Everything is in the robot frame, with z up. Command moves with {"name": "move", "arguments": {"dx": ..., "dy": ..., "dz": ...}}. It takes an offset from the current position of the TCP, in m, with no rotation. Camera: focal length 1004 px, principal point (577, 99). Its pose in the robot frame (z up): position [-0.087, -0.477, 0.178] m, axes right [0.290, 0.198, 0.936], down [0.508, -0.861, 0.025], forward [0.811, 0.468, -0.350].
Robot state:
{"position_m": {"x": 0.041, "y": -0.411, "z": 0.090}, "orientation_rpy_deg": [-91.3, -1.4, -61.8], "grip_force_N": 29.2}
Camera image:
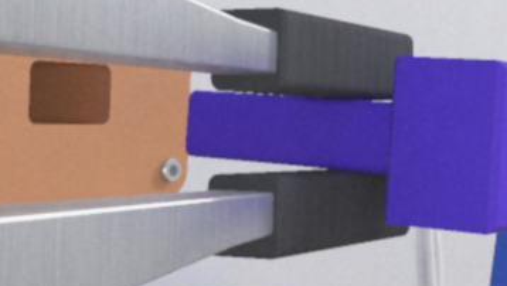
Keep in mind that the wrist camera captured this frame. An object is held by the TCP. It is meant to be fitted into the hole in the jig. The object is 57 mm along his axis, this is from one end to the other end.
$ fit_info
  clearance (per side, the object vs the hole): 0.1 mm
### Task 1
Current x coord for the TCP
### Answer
0.041 m
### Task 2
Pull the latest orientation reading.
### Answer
[-91.3, -1.4, -61.8]
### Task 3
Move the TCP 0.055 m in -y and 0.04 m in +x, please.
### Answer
{"name": "move", "arguments": {"dx": 0.040, "dy": -0.055, "dz": 0.000}}
